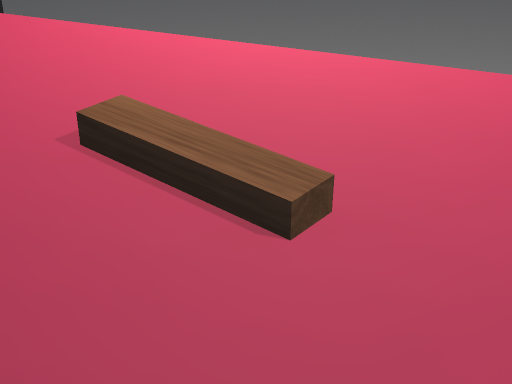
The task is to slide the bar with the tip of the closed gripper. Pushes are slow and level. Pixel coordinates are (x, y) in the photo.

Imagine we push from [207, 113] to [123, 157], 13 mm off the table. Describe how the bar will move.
It slides, and turns counterclockwise by about 30° (seen from above).

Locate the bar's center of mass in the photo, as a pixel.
[195, 158]
